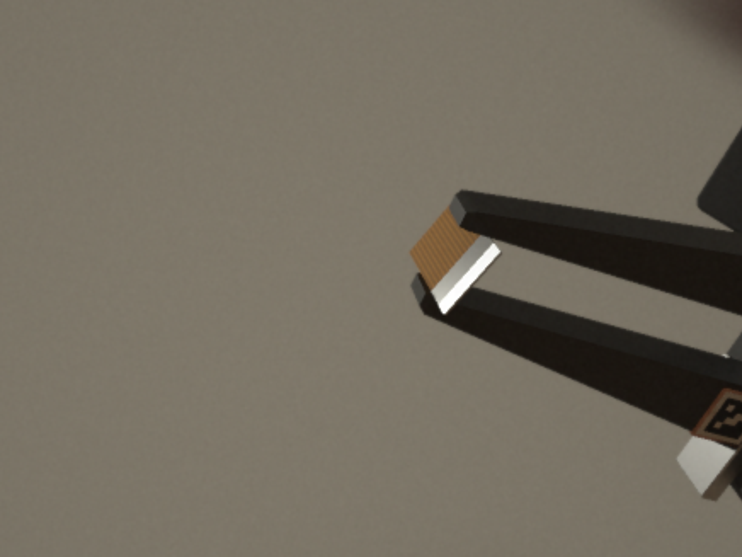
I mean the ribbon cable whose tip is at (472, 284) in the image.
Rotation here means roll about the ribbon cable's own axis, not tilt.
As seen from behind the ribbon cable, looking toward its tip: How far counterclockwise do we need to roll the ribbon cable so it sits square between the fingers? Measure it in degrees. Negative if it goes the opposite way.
-16

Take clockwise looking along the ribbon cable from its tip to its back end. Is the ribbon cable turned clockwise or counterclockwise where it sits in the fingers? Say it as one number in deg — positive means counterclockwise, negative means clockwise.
-16

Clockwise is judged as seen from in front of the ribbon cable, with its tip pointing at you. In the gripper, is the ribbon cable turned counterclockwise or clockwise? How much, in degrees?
16° clockwise
